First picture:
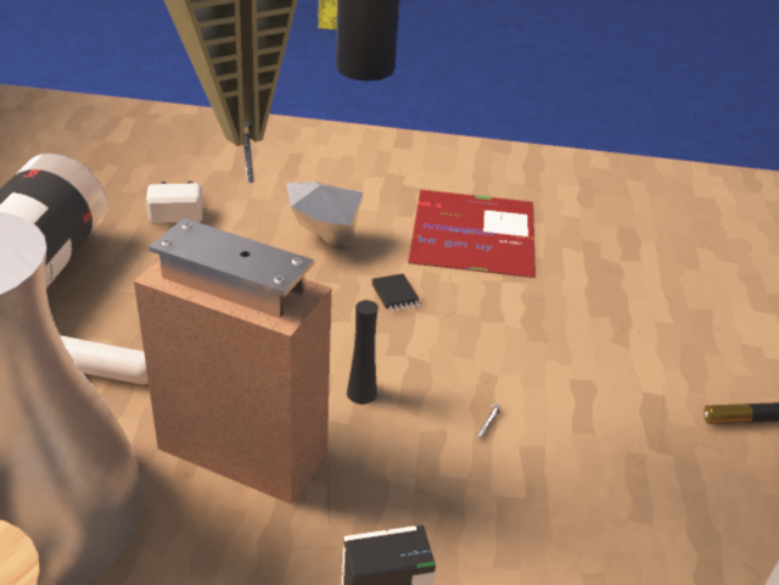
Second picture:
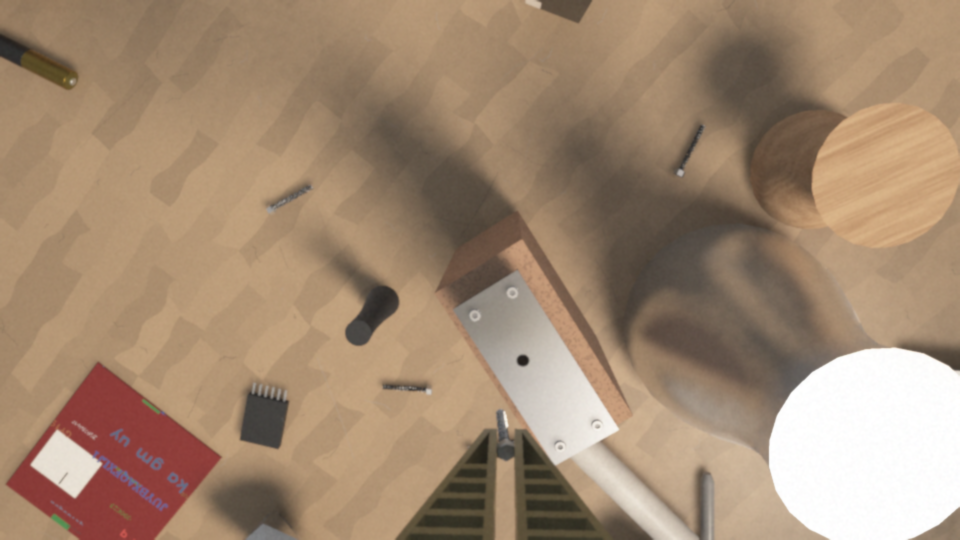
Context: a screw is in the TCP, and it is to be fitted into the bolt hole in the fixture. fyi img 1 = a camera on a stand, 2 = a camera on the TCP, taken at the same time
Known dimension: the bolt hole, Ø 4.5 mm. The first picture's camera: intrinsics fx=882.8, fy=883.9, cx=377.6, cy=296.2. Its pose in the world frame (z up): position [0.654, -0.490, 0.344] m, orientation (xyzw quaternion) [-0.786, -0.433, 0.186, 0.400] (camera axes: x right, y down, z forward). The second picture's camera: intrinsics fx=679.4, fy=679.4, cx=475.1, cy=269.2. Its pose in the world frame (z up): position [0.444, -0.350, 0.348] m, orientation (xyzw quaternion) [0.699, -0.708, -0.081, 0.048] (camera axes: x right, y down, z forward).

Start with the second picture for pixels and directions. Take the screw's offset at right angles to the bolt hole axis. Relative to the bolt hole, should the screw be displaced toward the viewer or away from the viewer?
Toward the viewer
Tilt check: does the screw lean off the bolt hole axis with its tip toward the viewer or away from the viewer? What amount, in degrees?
0°
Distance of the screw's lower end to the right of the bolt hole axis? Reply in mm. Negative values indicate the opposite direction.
-8
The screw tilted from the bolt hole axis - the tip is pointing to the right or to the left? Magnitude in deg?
4° left
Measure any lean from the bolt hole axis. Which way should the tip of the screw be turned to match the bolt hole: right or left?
Right
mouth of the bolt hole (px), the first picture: (245,254)
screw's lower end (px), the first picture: (250,181)
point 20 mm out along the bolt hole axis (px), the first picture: (243,214)
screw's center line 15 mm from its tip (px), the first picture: (247,150)
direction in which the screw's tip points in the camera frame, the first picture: [0.00, 0.77, 0.64]
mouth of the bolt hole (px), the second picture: (522,360)
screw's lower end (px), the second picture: (500,413)
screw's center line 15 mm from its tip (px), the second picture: (503,434)
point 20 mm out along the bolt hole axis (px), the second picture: (524,380)
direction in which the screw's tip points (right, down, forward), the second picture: [-0.02, -0.18, 0.98]
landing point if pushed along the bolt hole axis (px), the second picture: (501,379)
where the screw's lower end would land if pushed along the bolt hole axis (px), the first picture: (253,241)
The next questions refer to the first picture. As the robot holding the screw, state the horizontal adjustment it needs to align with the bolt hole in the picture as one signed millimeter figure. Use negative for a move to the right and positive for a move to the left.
+4 mm
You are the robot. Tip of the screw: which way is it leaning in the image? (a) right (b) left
a
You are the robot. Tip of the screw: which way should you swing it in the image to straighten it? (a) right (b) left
b
